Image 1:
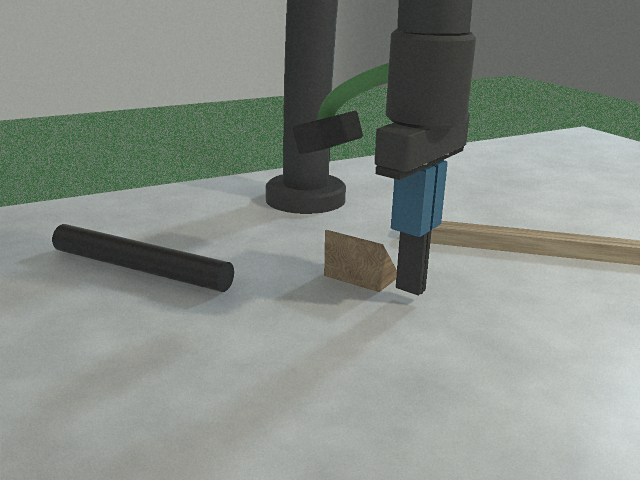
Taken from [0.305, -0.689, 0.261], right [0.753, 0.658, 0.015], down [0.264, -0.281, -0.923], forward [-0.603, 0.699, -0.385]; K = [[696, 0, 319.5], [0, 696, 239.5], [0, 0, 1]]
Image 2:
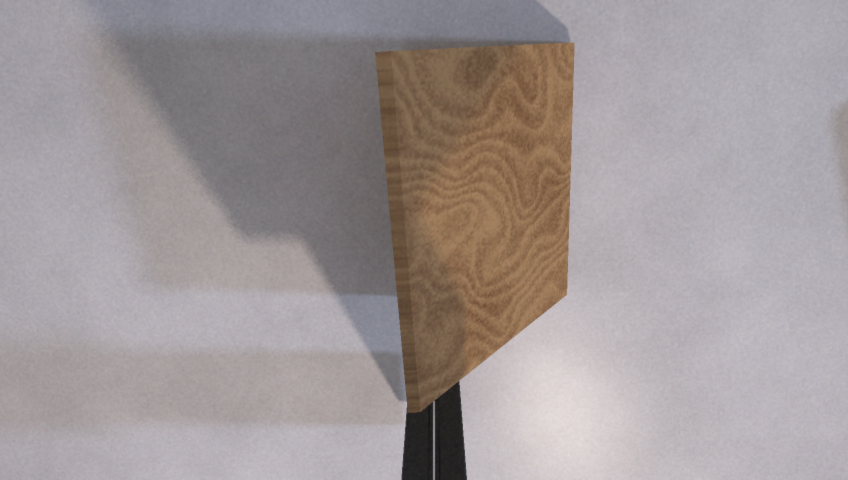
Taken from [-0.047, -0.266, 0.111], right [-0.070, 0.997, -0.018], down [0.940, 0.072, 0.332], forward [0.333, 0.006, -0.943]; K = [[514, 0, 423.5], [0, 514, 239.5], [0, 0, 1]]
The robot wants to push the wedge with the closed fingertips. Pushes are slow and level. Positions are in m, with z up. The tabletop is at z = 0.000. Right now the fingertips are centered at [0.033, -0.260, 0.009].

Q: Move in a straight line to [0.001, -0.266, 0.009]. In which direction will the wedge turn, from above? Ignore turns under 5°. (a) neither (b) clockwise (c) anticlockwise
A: b

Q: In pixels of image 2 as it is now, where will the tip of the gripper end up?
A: [419, 289]
